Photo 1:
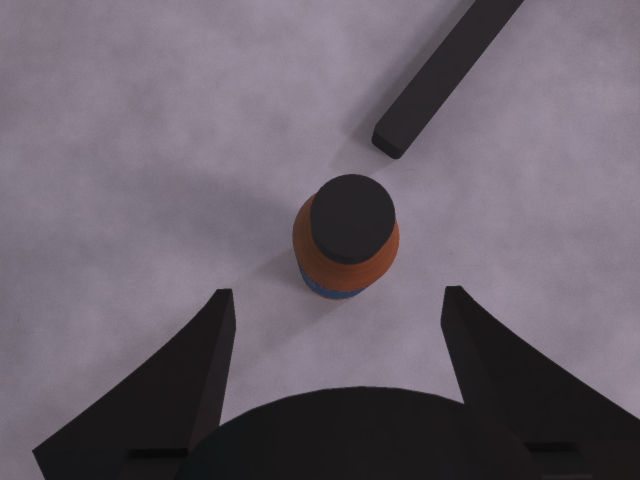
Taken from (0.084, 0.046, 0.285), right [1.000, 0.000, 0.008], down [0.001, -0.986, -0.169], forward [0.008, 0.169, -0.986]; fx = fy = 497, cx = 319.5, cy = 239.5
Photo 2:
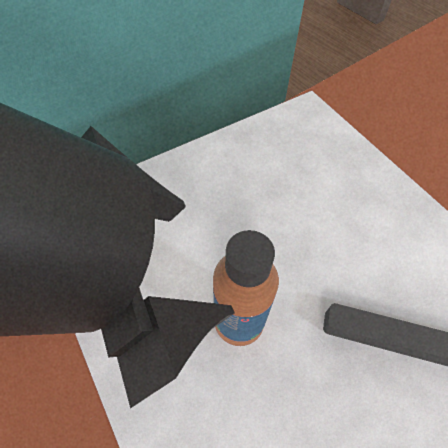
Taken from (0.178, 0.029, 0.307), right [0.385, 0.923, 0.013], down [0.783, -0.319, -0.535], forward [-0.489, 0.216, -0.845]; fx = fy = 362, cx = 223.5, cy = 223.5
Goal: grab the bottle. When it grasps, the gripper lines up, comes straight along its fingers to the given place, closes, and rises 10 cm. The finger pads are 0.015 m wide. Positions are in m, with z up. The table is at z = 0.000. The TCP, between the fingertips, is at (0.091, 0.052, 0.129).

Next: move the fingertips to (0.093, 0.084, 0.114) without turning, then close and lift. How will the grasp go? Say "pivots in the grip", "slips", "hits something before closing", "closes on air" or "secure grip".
secure grip
